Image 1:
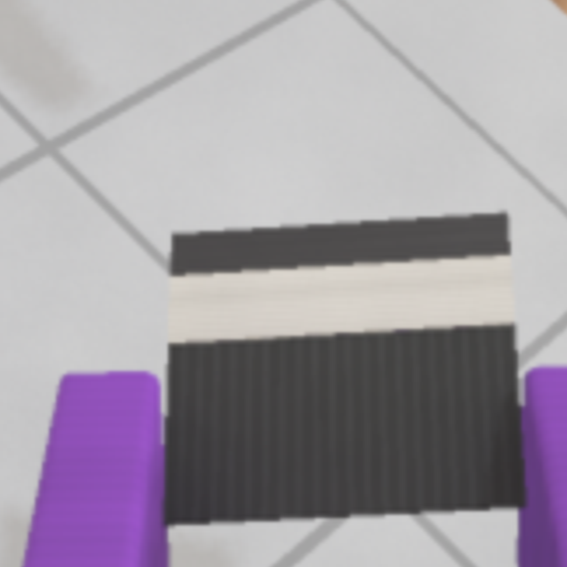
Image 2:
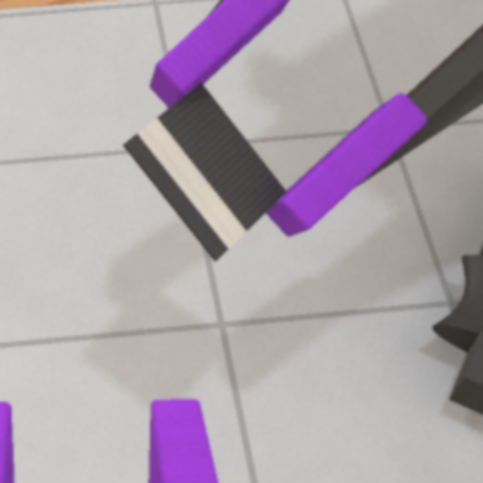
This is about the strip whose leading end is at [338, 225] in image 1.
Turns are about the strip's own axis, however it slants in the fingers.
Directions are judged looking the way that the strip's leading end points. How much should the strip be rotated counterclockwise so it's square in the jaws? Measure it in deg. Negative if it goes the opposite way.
-6

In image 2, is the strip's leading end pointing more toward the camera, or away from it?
Toward
